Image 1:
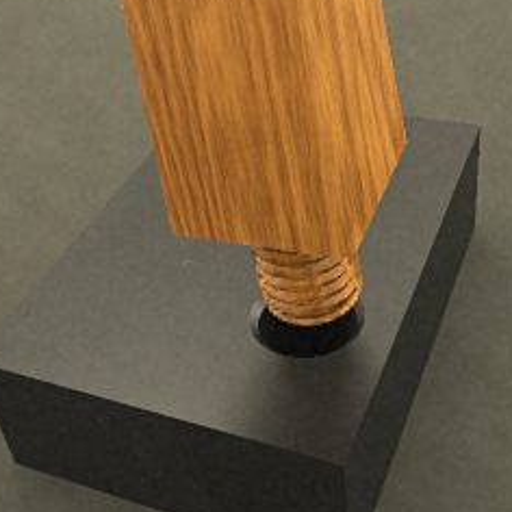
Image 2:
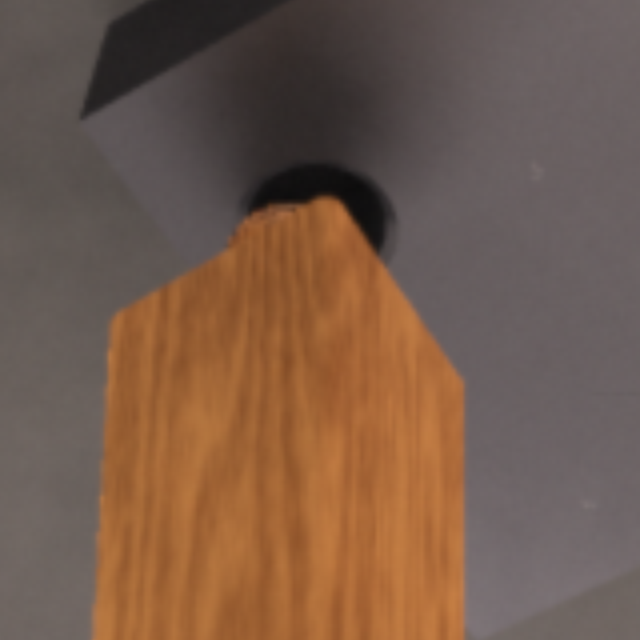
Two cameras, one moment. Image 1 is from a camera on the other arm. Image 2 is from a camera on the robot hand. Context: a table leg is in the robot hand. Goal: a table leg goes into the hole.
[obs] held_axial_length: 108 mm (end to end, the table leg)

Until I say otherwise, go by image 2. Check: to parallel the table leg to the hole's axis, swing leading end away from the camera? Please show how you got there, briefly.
If it were straight, the table leg would be seen about 31° from end-on
It's seen about 26° from end-on
Its rear end leans 31 - 26 = 5° towards the camera, so its leading end points away from the camera
So: no
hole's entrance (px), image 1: x=306, y=315
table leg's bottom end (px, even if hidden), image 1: x=312, y=291
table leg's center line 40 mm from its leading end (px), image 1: x=269, y=73
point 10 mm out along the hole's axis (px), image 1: x=302, y=270
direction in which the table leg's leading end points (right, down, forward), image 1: [0.19, 0.76, 0.62]
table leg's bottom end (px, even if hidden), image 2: x=292, y=263
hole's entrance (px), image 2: x=316, y=232
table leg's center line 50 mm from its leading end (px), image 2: x=284, y=515
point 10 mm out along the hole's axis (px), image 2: x=314, y=276
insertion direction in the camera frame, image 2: [0.00, -0.48, 0.88]
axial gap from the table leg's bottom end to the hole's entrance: 7.3 mm
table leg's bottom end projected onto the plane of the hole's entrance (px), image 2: x=294, y=231
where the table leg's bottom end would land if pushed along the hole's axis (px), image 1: x=315, y=324
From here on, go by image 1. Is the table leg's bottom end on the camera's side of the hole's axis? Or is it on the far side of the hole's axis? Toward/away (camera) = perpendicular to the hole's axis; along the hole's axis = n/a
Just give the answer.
camera's side
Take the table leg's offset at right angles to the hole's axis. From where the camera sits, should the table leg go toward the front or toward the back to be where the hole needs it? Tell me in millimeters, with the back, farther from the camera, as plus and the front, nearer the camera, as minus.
+2.1 mm
